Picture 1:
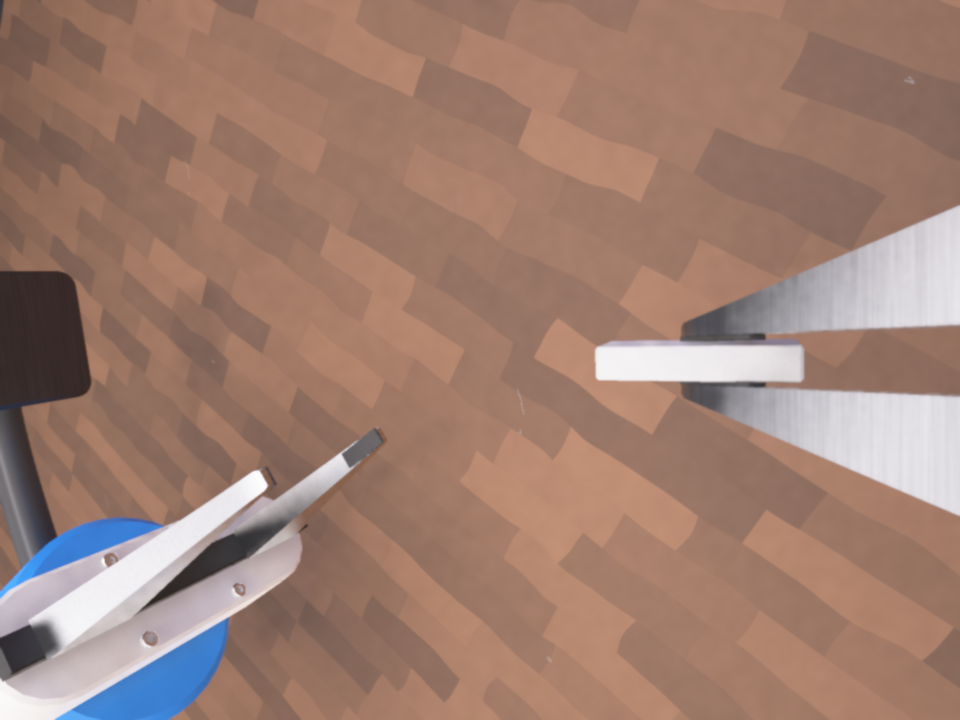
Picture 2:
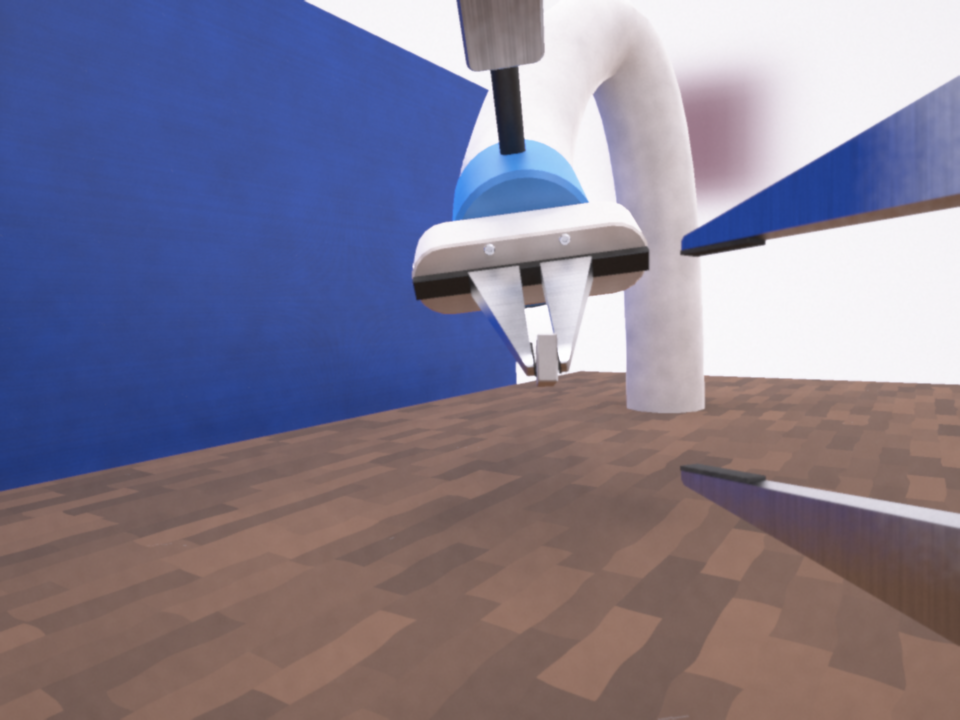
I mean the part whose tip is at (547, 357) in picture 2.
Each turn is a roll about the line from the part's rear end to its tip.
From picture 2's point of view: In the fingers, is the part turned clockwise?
Yes
